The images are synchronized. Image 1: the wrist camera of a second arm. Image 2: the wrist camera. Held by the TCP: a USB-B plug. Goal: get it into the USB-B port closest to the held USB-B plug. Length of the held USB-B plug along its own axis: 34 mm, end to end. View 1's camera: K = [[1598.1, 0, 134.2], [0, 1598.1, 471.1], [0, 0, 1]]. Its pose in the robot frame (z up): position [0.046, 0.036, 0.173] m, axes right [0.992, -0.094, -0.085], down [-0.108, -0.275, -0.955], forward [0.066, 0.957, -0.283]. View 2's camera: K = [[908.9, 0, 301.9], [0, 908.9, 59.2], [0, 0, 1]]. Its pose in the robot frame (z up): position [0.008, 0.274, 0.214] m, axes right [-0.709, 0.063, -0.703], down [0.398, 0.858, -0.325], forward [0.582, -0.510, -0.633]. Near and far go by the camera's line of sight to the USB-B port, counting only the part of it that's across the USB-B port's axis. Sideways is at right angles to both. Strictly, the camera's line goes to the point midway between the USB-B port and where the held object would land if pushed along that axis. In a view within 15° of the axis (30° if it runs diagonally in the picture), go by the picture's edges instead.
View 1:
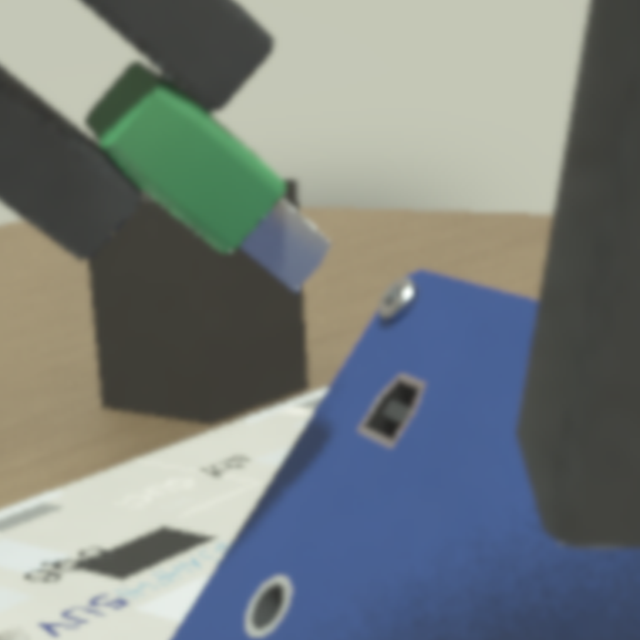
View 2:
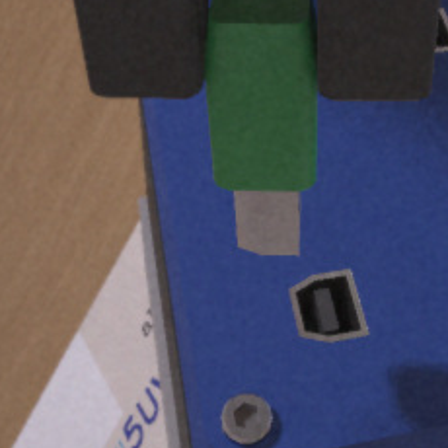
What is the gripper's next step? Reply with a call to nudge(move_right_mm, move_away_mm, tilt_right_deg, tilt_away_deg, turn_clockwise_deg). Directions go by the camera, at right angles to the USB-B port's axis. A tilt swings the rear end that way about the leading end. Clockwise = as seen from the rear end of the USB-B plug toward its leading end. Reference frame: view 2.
nudge(9.0, 3.0, 6, -11, -15)
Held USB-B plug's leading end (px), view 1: (304, 257)
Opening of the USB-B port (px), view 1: (393, 408)
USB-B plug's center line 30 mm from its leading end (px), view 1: (143, 122)
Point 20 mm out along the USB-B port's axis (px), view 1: (280, 332)
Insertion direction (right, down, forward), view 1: [0.79, 0.47, 0.40]
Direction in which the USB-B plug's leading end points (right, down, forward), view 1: [0.68, 0.44, 0.59]
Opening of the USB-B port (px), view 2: (327, 306)
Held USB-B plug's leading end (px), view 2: (269, 231)
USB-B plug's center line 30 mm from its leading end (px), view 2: (261, 28)
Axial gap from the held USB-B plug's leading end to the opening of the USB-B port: 23 mm
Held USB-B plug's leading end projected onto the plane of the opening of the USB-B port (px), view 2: (260, 315)
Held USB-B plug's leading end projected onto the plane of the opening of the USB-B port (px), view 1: (433, 348)
